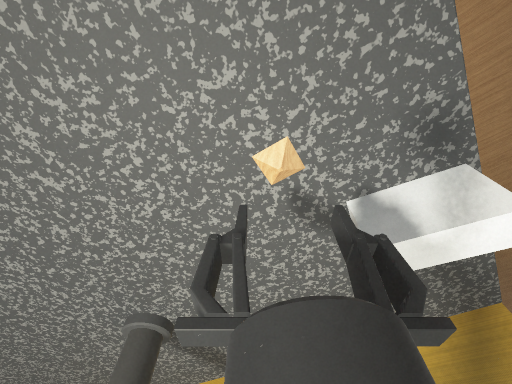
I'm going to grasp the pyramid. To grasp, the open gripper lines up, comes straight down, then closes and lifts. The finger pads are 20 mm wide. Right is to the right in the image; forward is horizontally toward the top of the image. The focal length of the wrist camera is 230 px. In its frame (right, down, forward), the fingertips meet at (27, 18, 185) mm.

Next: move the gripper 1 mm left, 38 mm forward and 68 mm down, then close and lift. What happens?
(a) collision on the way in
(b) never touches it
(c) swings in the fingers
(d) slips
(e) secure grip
b

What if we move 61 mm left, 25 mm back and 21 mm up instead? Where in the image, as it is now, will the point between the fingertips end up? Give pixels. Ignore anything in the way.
(213, 256)

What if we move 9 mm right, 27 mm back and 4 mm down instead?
(296, 235)
